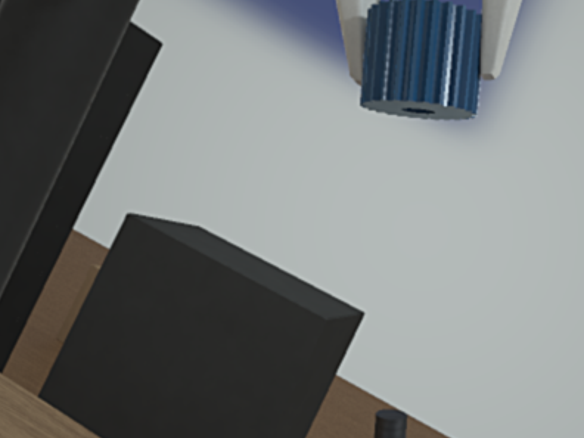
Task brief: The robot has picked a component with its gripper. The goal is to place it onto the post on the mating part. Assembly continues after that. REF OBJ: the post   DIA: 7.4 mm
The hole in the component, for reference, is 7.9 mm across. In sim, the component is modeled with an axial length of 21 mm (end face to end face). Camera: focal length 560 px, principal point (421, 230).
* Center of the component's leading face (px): (418, 111)
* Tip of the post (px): (391, 414)
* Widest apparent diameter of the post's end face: 32 px
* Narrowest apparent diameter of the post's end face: 10 px
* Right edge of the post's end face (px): (407, 415)
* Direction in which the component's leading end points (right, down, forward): [-0.09, 0.99, 0.07]
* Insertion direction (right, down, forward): [-0.07, 1.00, -0.01]
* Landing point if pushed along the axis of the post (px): (396, 413)
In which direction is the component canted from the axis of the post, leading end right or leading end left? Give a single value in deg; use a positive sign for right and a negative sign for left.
-1.0
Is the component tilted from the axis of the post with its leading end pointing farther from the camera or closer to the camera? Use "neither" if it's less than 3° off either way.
Farther
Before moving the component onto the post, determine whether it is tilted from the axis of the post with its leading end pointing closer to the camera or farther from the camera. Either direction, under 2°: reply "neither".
Farther
